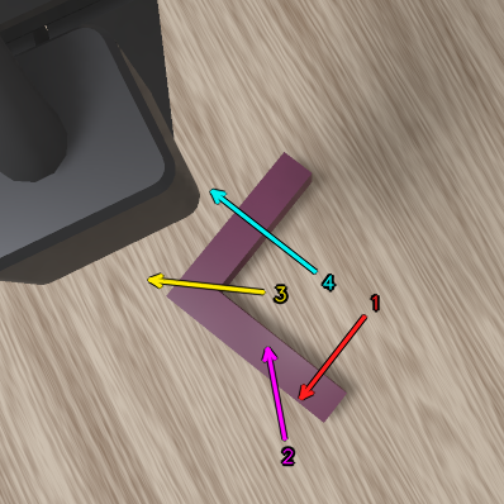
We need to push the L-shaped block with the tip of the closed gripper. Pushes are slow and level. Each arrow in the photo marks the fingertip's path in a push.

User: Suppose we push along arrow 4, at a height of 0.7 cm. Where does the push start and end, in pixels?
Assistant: From (314, 271) to (212, 191)

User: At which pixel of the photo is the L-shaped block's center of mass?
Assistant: (255, 291)

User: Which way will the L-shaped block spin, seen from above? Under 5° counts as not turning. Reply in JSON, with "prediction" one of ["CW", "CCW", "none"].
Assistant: {"prediction": "CCW"}
